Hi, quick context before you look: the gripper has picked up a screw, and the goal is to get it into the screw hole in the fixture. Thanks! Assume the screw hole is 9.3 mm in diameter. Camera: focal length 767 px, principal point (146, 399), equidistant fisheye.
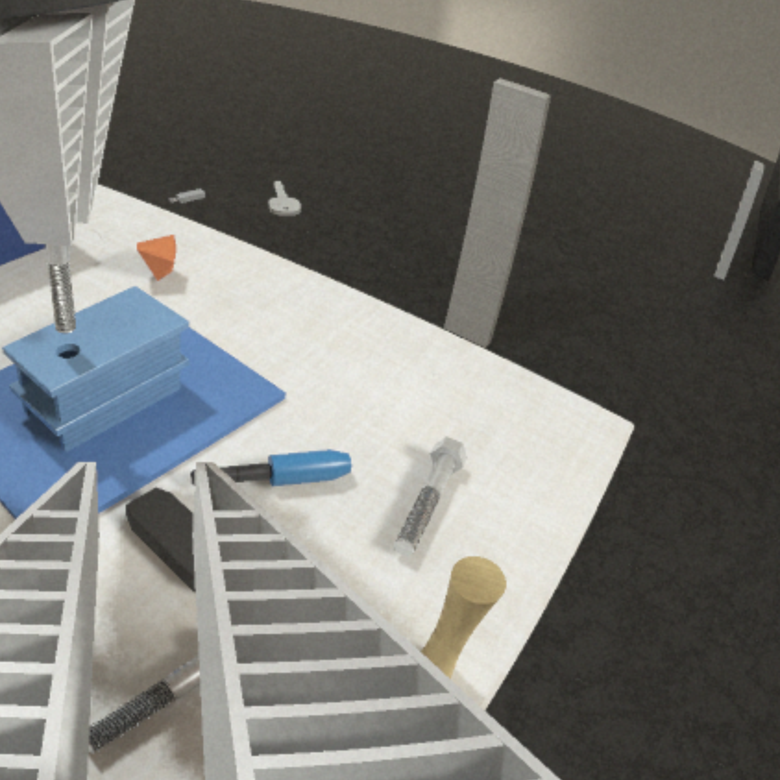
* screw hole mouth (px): (68, 350)
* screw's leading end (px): (65, 327)
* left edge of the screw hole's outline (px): (55, 352)
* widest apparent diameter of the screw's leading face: 21 px
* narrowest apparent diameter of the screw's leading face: 12 px
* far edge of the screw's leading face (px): (65, 321)
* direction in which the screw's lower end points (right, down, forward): [0.03, 0.75, 0.66]
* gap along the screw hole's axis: 11 mm
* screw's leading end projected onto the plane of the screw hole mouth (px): (68, 351)
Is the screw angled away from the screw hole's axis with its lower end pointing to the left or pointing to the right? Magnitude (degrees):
0°
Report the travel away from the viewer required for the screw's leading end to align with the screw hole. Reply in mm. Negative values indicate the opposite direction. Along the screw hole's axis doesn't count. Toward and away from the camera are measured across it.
0
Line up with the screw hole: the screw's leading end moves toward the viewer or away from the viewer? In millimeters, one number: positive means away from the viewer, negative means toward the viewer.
0
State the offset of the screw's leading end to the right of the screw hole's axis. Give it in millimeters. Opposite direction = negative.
0
